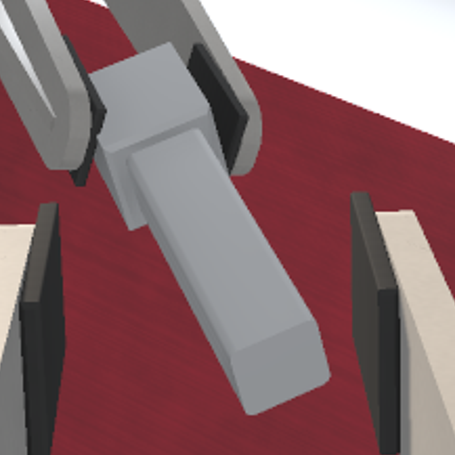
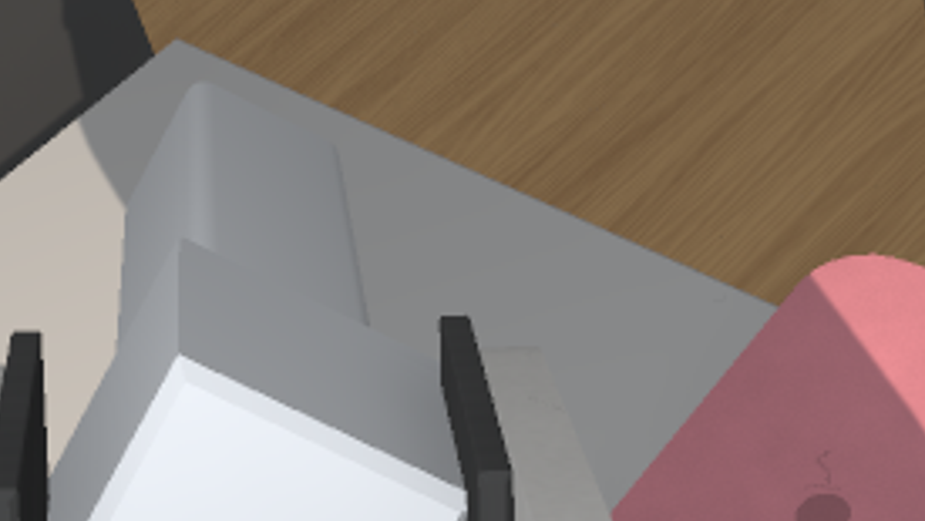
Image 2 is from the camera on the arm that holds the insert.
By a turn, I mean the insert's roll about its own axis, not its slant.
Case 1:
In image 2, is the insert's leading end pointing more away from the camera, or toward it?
Away

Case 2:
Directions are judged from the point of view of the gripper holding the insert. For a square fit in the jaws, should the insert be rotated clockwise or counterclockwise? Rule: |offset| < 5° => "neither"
Counterclockwise

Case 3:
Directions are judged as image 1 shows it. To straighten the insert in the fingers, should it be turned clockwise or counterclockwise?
Clockwise
